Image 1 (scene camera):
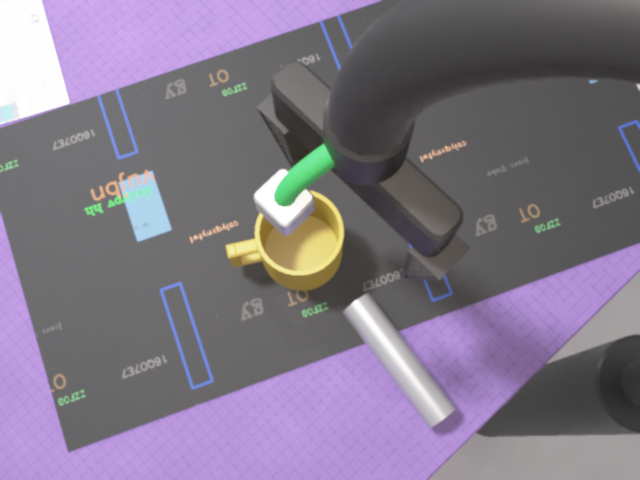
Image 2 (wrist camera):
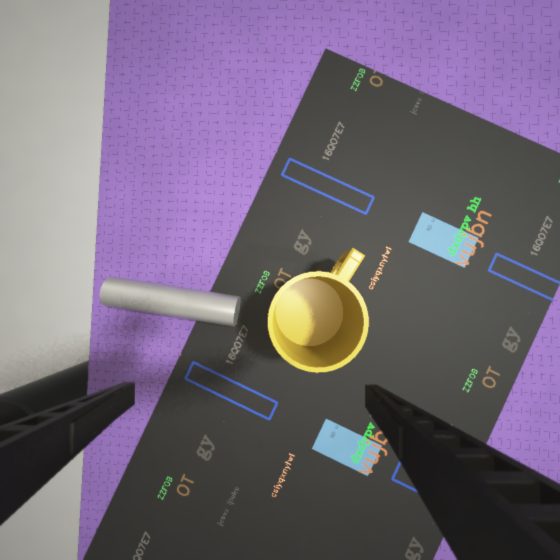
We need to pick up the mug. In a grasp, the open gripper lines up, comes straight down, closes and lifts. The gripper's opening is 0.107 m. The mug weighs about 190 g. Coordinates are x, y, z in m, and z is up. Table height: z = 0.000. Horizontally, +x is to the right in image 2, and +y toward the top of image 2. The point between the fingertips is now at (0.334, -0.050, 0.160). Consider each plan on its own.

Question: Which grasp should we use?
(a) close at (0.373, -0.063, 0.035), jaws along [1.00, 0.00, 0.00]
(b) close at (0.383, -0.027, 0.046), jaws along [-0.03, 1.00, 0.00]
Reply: (b)

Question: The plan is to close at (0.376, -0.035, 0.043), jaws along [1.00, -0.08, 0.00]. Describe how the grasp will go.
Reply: It's held firmly, and lifts cleanly.

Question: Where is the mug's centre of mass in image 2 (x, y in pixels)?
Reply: (315, 309)
